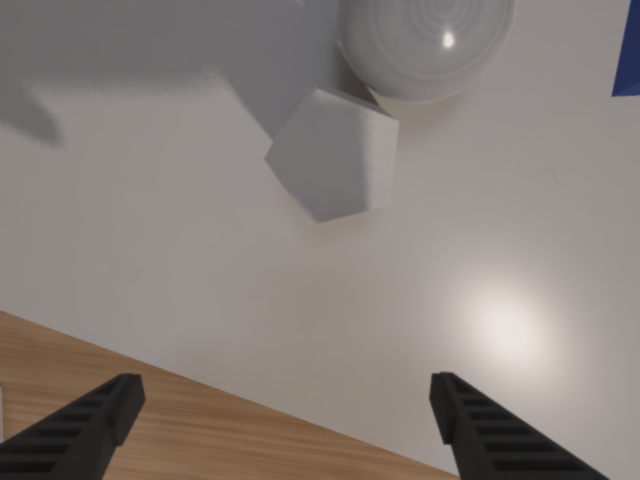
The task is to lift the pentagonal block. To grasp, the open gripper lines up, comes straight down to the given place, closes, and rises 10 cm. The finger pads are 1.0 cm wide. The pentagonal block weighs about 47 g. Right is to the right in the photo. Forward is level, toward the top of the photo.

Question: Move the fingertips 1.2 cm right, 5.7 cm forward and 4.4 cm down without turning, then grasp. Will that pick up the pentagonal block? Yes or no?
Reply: Yes

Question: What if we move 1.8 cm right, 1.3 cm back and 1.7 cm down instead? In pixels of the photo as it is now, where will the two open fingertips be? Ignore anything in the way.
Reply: [224, 380] and [468, 379]

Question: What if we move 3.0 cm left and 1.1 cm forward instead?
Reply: [29, 354] and [324, 353]

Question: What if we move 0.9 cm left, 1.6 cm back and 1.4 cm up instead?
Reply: [101, 470] and [404, 469]

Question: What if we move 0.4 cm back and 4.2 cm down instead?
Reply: [187, 317] and [402, 316]
